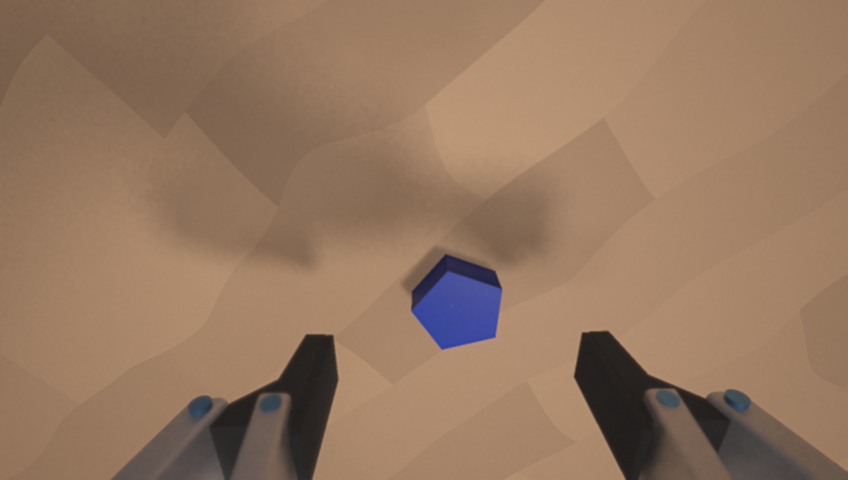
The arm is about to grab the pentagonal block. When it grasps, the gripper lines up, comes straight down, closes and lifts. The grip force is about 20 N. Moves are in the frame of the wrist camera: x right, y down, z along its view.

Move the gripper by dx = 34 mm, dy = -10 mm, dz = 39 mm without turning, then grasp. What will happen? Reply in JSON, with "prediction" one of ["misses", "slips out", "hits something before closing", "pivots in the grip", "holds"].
{"prediction": "hits something before closing"}

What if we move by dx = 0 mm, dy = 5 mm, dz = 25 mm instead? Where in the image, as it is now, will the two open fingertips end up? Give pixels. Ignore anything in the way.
(352, 350) and (549, 347)

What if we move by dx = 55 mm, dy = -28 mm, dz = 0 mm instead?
(526, 262) and (766, 259)
